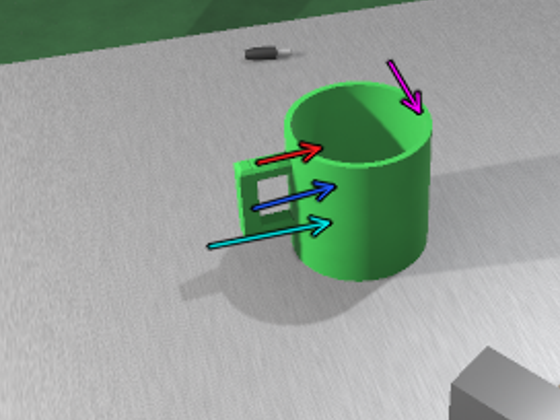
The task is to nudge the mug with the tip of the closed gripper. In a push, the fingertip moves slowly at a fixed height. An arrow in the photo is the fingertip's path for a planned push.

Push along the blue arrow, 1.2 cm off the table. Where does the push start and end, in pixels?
From (253, 208) to (332, 186)

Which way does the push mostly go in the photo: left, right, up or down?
right

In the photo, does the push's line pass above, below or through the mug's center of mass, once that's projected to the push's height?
Above it

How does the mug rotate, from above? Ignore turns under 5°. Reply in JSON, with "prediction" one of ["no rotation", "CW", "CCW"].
{"prediction": "CW"}
